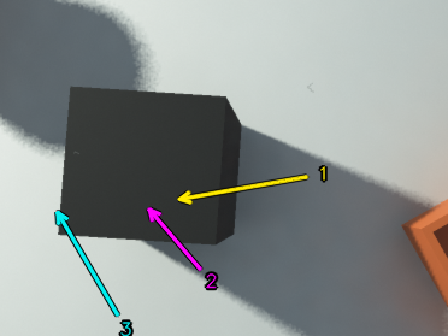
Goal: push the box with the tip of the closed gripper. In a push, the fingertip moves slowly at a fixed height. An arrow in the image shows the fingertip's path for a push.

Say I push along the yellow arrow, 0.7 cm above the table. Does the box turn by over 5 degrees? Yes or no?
Yes
